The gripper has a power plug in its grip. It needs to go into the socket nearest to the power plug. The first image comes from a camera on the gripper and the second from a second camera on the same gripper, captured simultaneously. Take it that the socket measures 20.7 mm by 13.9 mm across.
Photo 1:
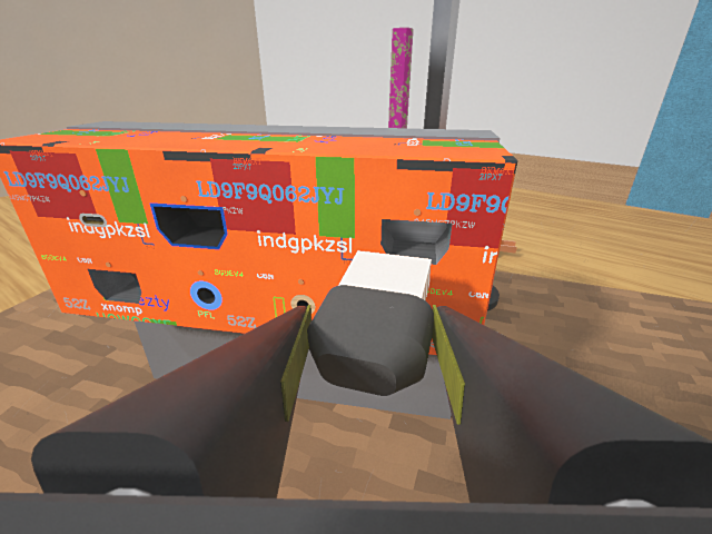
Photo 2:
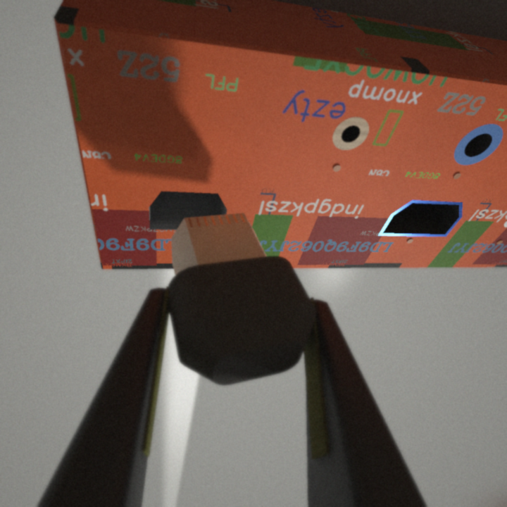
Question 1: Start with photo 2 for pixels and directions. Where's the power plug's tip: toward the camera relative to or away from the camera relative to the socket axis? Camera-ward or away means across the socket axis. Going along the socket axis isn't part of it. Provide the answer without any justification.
Toward
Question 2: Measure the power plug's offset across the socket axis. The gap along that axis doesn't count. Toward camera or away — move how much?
3.6 mm away from the camera.
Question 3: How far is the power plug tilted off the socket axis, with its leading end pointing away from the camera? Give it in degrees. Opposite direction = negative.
6.6
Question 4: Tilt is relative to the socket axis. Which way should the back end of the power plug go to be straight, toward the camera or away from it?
Away from the camera, by 6.6°.
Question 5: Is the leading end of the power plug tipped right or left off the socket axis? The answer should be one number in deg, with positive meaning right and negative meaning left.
-8.6
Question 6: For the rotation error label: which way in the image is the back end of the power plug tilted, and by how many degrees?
Right, 8.6°
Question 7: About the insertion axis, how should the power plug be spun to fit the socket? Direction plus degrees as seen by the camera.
CW 1.9°
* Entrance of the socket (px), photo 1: [414, 242]
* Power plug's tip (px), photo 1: [393, 274]
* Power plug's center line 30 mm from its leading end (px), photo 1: [363, 354]
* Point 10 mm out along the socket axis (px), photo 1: [413, 256]
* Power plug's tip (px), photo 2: [213, 237]
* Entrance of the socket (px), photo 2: [188, 212]
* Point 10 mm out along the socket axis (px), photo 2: [190, 239]
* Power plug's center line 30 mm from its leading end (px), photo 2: [249, 337]
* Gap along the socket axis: 13.2 mm
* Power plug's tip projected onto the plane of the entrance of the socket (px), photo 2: [209, 200]
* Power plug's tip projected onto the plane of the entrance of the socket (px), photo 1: [397, 254]
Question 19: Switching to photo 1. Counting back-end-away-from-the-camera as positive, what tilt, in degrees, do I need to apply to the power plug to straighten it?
-8.0 degrees
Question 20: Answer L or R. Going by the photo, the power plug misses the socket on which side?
L
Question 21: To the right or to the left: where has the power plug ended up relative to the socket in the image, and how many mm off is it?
To the left, 4.9 mm
